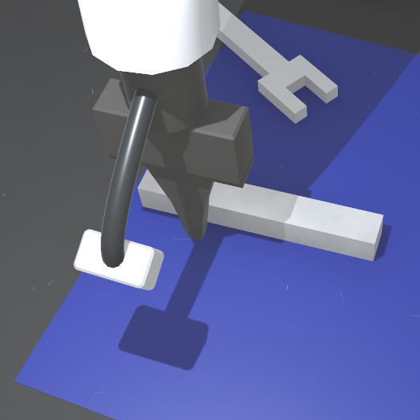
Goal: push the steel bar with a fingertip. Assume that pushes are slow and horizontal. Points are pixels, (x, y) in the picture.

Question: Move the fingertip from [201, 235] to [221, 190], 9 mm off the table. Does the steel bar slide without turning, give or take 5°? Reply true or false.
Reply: false
